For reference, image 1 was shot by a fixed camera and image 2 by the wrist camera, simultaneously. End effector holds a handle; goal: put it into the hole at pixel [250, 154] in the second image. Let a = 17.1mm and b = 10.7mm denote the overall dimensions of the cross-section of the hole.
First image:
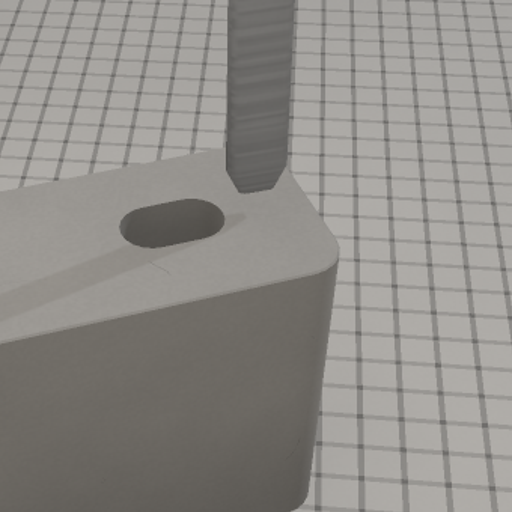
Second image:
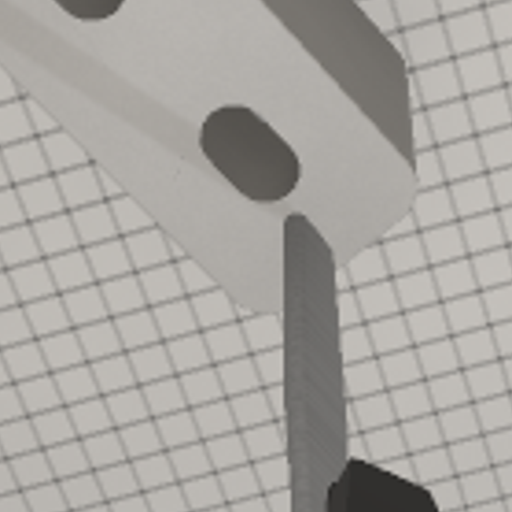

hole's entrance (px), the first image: (172, 222)
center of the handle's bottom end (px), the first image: (255, 188)
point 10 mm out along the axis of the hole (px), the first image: (172, 171)
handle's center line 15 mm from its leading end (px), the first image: (258, 104)
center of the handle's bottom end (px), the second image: (308, 230)
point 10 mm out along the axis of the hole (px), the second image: (245, 178)
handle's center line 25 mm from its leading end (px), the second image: (311, 296)
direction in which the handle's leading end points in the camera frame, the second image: [-0.08, -0.32, 0.95]
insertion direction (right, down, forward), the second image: [-0.03, -0.36, 0.93]
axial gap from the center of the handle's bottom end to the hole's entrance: 4 mm
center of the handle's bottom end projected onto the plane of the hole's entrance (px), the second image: (309, 220)
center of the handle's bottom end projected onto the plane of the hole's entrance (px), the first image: (254, 207)
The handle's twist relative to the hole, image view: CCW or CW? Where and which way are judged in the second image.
CW
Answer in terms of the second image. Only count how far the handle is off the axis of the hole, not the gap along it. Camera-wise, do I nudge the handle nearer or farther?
nearer
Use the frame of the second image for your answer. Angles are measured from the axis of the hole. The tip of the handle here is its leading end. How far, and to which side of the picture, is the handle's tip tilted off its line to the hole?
2° to the left
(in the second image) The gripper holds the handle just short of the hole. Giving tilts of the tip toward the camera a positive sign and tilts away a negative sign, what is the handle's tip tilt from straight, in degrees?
-3°
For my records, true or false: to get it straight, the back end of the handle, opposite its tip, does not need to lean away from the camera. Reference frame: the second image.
False
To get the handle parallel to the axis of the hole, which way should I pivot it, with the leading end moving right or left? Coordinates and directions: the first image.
left
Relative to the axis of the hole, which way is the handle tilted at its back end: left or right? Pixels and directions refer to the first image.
left
